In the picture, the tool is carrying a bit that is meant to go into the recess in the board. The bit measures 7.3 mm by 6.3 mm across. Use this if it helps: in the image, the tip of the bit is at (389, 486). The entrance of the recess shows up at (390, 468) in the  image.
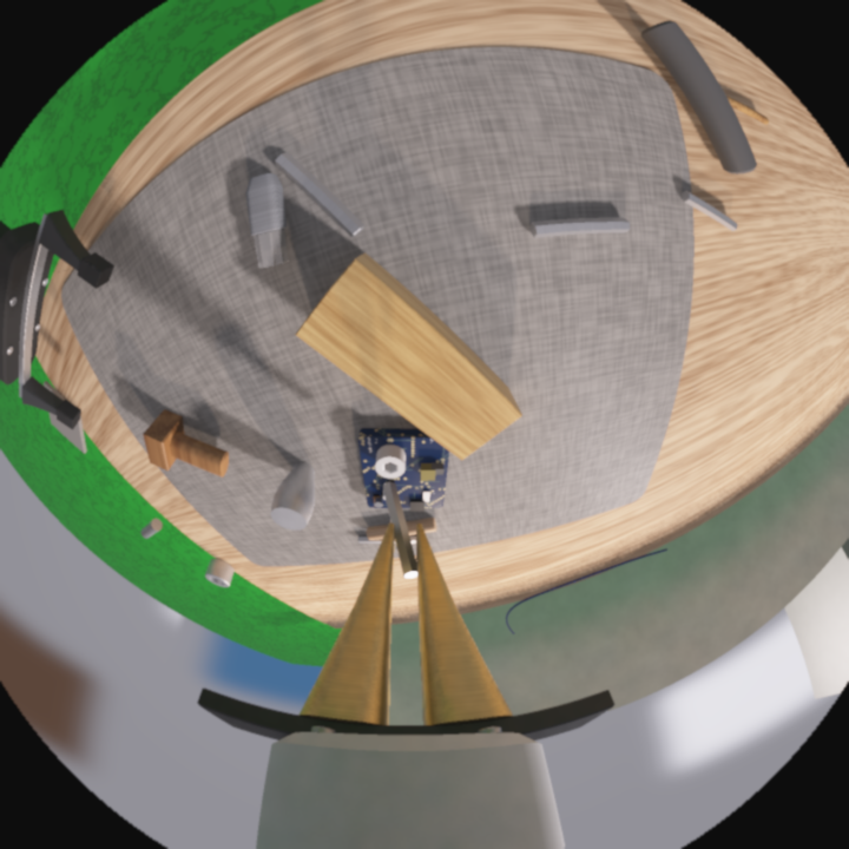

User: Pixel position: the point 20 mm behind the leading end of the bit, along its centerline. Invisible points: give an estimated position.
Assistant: (397, 517)
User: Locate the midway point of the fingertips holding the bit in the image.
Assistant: (405, 532)
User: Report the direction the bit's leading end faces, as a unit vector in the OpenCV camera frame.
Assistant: [-0.25, -0.60, 0.76]
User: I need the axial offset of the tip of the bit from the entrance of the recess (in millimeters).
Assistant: 12.9 mm
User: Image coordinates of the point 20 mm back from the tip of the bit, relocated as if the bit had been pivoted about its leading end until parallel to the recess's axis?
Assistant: (387, 517)
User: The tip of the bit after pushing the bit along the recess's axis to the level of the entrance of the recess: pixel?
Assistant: (390, 468)
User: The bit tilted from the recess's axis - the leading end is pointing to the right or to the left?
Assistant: left
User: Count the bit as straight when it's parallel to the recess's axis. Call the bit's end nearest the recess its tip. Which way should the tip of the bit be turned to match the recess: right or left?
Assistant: Right
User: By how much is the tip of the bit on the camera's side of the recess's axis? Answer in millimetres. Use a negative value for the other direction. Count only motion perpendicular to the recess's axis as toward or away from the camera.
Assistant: 0.0
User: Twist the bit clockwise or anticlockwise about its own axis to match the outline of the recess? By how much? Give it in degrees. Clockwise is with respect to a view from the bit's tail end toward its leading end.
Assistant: Unclear from this view: somewhere between 7 deg clockwise and 22 deg anticlockwise. I'd look again from closer, or from another side.
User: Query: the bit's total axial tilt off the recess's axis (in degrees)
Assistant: 12 deg
